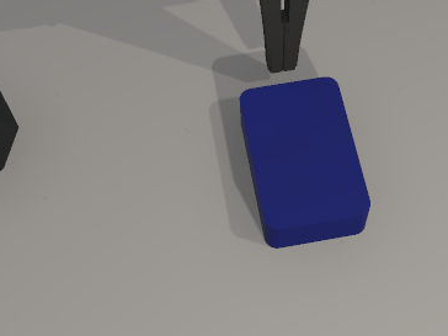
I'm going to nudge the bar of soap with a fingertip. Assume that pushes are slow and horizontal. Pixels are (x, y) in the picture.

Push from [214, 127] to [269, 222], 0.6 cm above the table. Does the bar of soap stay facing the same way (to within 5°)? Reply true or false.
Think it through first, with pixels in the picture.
In the picture, it goes mostly down.
The center of mass is at [302, 160]. Projected to the push's height, it's at [301, 166].
The push's line passes left of the center of mass.
Pushing down, left of the center of mass, turns it counterclockwise.
Answer: false
